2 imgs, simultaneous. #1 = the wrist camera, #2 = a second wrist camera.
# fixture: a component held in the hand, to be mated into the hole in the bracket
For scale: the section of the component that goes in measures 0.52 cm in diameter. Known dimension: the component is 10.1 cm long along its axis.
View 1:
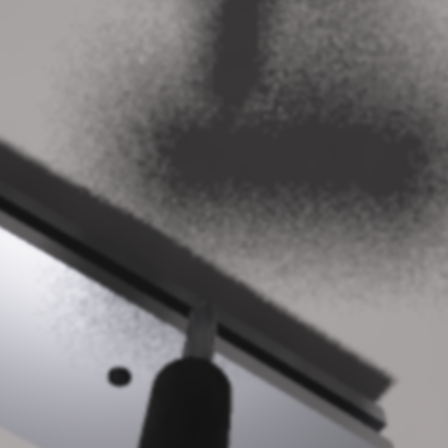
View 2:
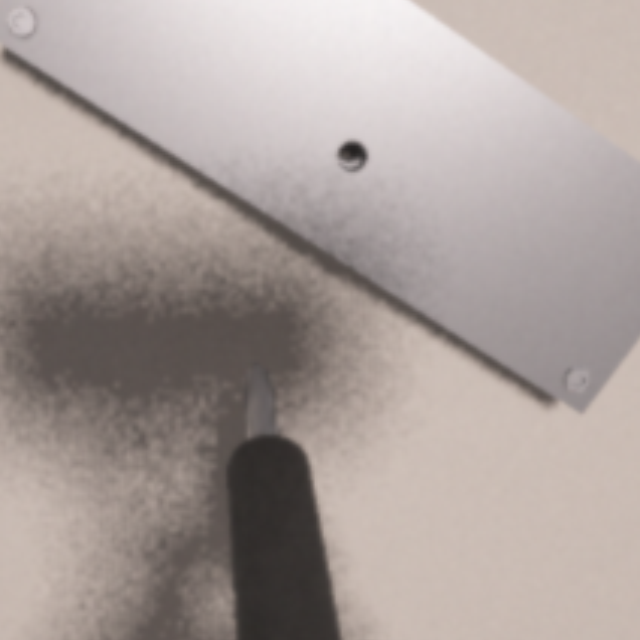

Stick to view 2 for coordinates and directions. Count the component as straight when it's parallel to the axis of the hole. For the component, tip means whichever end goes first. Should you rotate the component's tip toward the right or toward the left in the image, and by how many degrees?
Toward the right, 4°
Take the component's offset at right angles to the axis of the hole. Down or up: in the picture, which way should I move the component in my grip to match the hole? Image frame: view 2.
up
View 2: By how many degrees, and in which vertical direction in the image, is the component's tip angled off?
8° up
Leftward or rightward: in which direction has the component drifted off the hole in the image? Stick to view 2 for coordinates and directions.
Leftward
